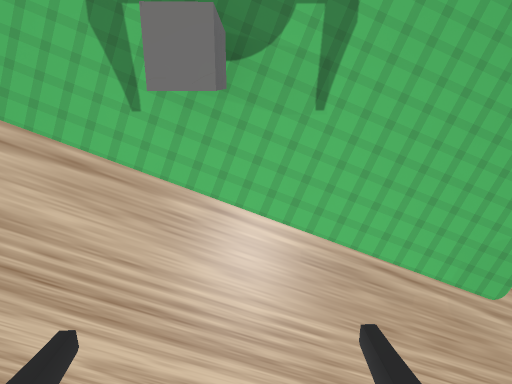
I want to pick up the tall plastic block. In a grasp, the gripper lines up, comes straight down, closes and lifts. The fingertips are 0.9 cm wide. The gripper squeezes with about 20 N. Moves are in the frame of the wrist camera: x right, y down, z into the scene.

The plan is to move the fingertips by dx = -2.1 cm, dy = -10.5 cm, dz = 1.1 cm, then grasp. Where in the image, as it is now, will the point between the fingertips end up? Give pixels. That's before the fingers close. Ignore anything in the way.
(166, 42)

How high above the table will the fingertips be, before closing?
7.8 cm

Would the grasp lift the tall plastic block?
No

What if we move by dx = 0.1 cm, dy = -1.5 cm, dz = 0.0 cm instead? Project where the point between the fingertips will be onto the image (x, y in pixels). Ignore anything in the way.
(223, 291)

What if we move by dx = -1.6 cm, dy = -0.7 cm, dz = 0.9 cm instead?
(179, 305)
